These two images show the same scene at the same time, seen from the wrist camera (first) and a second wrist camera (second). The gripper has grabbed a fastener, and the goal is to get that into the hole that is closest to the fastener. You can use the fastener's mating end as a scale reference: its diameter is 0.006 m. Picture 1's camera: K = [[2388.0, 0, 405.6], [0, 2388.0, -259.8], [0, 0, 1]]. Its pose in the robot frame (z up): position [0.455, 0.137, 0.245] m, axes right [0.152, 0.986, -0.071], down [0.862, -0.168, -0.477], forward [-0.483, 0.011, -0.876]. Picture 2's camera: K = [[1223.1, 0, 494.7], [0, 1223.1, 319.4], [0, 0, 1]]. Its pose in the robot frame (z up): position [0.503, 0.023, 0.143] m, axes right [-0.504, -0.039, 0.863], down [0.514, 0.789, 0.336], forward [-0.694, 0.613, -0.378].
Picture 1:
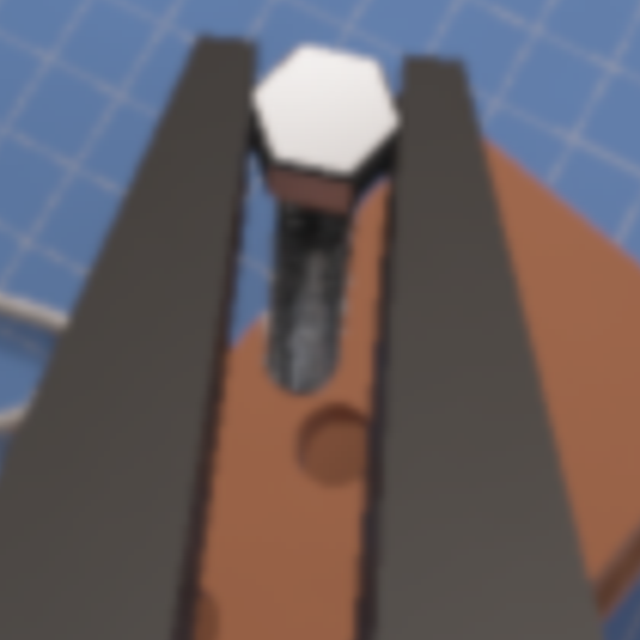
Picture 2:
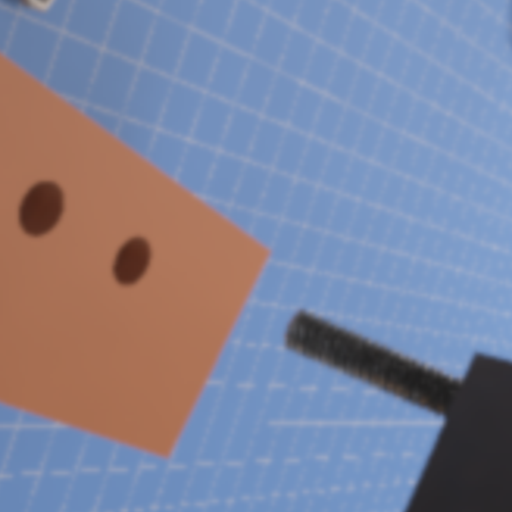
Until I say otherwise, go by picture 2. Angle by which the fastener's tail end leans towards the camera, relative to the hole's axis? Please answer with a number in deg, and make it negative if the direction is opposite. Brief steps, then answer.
If it were straight, the fastener would be seen about 59° from end-on
It's seen about 72° from end-on
Its tail end leans 72 - 59 = 13° further from the camera, so its leading end points nearer to the camera
Final answer: -13
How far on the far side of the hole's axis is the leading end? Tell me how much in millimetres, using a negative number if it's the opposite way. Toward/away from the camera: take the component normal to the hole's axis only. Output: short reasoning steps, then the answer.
Picture 2: leading end at [293, 328], hole at [132, 261]
Picture 1: leading end at [301, 362], hole at [335, 444]
Let g be the gap along the axis, d the offset away from picture 2's camera, and s the offset downward in picture 2
s ≈ -0.2 mm
In picture 2 it looks 21.9 mm out along the axis: 0.78 g + 0.62 d = 21.9
In picture 1 it looks 0.2 mm across the axis (right is positive): 0.88 d + 0.47 s = 0.2
Solving: g = 27.8 mm, d = 0.3 mm
Final answer: 0.3
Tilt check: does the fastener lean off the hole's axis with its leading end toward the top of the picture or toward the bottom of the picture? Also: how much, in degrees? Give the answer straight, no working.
Up, 1°
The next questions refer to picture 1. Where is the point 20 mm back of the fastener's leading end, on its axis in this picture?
[312, 246]
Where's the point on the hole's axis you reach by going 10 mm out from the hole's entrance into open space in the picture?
[324, 418]
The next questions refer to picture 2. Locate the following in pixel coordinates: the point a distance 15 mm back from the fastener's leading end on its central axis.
[396, 373]
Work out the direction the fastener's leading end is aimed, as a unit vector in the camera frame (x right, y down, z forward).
[-0.91, -0.39, 0.17]
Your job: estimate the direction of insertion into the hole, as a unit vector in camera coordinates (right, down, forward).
[-0.86, -0.34, 0.38]
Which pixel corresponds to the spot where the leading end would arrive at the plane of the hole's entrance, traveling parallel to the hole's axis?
[134, 260]
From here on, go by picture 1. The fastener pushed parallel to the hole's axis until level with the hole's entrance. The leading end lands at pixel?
[335, 441]
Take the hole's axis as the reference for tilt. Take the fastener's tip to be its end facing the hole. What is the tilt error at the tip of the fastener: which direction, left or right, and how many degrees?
Left, 8°
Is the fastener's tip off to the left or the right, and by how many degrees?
The left, 8°
